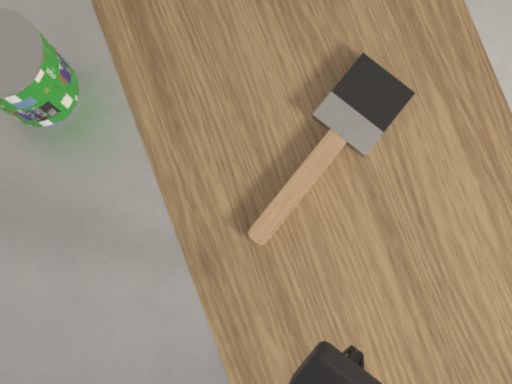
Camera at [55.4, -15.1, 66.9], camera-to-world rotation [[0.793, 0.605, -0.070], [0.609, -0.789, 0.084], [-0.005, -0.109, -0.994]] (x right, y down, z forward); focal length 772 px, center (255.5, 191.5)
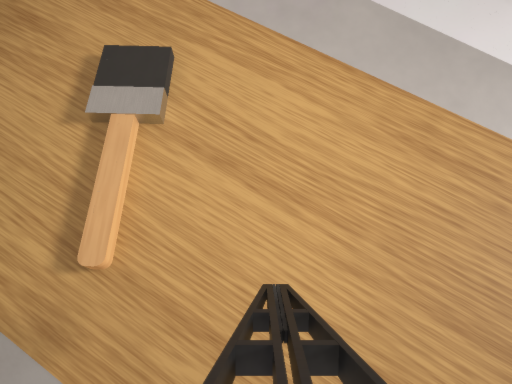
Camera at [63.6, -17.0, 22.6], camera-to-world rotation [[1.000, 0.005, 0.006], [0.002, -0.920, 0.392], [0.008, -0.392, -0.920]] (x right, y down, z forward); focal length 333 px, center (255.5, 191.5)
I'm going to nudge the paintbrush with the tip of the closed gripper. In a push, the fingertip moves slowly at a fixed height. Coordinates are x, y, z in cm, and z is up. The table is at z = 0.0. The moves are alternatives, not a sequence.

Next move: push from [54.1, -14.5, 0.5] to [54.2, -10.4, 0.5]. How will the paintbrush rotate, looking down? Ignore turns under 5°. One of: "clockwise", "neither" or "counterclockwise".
neither

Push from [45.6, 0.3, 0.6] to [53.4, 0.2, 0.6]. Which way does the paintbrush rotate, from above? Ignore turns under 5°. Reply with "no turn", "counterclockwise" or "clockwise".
clockwise

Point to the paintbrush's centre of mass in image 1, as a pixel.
[338, 135]

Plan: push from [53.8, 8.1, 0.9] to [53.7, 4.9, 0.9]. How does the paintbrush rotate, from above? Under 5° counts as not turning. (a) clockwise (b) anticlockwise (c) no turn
c

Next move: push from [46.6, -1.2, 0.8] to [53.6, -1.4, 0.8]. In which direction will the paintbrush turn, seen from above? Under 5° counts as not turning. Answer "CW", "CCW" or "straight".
straight

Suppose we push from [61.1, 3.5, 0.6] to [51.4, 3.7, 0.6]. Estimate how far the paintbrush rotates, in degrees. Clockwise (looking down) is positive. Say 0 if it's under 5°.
-29

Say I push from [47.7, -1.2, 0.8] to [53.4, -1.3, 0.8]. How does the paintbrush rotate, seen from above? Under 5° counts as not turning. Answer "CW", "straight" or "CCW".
straight

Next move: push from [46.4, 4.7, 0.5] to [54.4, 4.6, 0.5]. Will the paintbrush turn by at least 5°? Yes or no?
Yes

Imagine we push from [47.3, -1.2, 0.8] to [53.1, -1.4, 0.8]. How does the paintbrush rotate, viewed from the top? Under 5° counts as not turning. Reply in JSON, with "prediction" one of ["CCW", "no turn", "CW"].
{"prediction": "no turn"}
